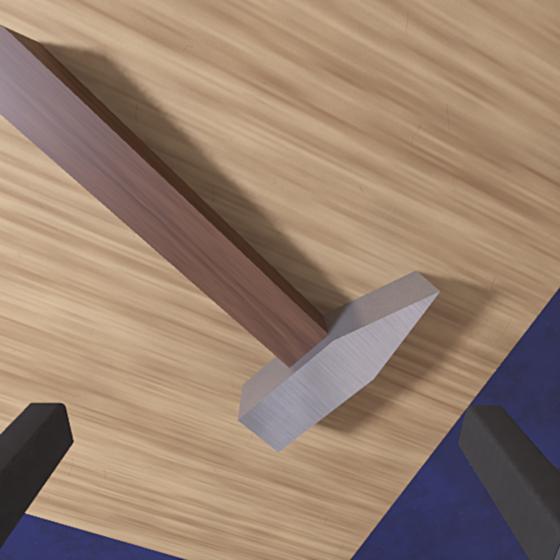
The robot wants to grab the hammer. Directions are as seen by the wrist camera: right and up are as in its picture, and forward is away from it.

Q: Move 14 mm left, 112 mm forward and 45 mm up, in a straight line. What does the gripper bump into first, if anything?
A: The table

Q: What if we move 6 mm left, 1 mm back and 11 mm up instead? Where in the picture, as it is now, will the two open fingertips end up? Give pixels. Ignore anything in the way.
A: (41, 373) and (438, 376)

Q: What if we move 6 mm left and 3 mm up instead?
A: (44, 409) and (434, 412)

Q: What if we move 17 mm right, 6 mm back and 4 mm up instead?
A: (135, 416) and (556, 419)

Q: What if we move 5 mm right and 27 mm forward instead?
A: (142, 384) and (433, 386)

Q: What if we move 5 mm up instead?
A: (71, 398) and (461, 400)
